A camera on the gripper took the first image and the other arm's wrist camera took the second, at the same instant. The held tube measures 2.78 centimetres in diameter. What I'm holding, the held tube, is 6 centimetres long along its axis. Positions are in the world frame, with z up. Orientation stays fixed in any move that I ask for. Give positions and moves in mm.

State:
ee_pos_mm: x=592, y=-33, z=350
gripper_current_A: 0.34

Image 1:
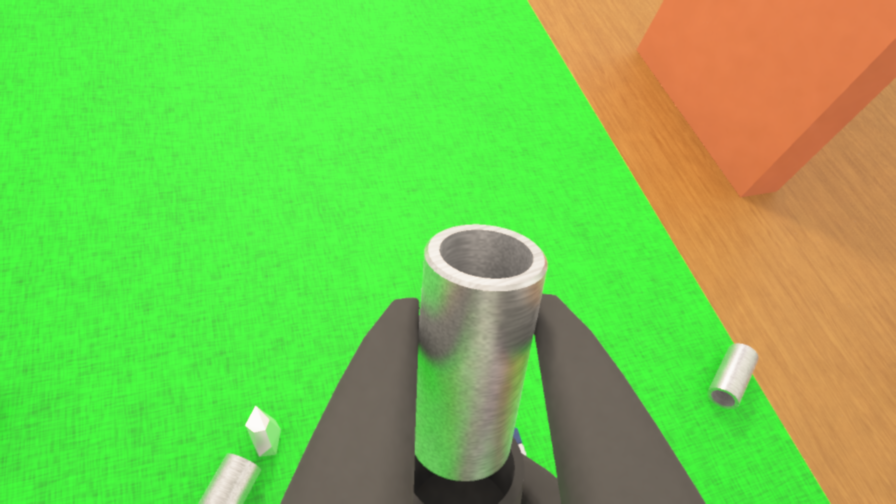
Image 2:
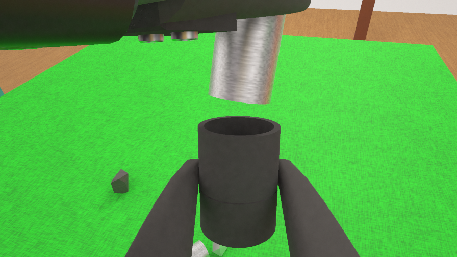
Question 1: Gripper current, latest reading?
0.34 A
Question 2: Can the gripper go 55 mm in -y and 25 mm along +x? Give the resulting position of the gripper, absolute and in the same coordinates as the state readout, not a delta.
x=617, y=-88, z=350
